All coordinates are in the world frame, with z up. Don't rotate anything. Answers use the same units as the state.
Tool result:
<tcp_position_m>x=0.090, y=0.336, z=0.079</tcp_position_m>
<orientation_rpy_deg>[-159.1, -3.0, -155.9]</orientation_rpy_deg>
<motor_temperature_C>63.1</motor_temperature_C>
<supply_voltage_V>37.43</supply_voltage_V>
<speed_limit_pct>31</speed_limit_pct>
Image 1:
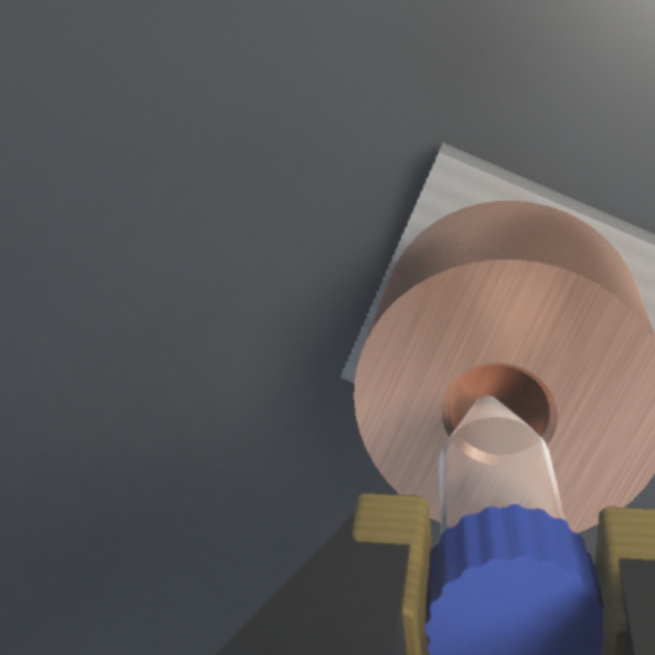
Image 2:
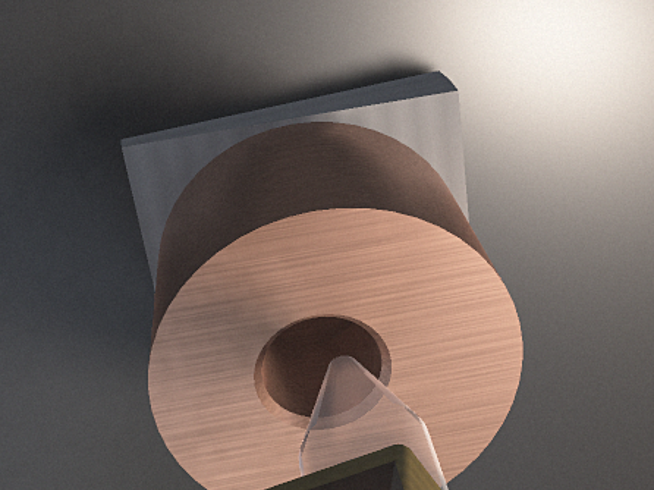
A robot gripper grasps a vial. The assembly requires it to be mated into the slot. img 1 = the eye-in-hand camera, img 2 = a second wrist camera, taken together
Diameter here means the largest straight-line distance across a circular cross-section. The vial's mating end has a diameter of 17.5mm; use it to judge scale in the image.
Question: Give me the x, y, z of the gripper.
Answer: x=0.090, y=0.336, z=0.079

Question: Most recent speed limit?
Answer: 31%

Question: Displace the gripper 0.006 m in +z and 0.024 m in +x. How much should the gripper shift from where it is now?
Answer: x=0.024, y=0.000, z=0.006
